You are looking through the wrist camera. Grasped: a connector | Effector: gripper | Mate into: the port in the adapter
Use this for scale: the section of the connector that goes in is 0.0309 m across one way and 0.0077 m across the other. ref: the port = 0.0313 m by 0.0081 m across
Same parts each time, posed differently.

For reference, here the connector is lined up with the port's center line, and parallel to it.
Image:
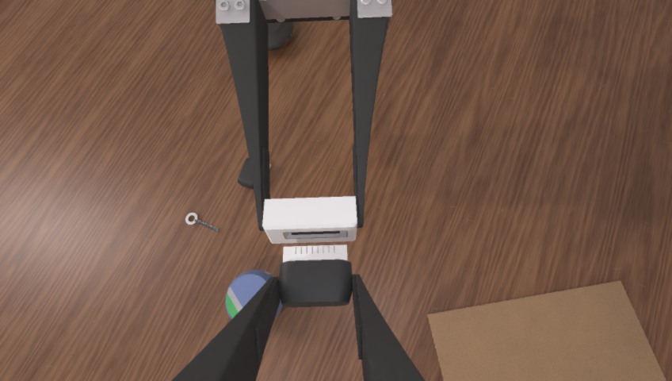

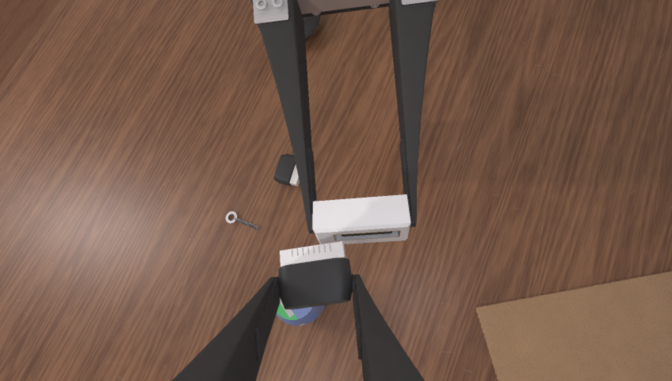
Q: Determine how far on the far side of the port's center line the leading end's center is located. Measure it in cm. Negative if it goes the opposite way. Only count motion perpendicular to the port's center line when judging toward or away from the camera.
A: +0.20
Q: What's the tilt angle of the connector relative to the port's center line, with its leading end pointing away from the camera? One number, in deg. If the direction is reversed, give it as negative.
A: -3.2
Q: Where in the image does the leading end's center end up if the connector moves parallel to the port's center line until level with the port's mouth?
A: x=312, y=239
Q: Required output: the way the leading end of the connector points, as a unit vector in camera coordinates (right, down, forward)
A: [-0.11, -0.90, 0.42]

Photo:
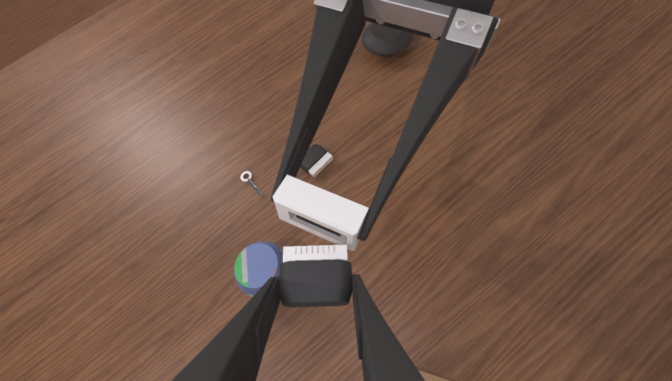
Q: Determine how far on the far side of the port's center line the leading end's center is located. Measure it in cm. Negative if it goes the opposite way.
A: +0.19
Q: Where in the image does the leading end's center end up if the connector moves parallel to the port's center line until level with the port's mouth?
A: x=324, y=232
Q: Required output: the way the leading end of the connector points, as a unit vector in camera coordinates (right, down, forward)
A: [-0.02, -0.87, 0.50]

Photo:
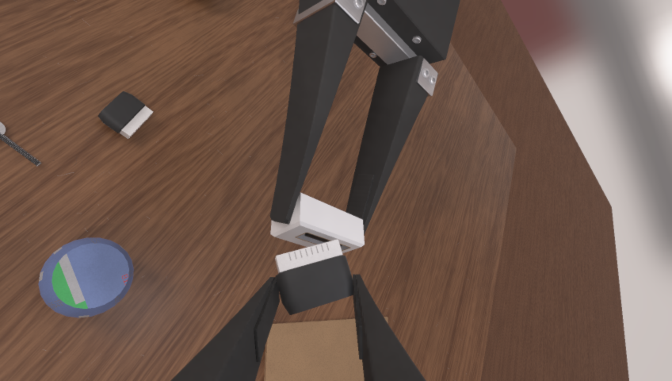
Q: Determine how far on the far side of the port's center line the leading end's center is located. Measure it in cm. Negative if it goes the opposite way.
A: -0.91
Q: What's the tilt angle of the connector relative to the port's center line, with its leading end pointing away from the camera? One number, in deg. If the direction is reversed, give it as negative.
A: -12.2
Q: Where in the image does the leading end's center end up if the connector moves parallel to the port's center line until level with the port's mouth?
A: x=306, y=236
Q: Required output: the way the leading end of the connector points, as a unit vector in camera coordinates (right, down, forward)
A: [-0.29, -0.92, 0.28]
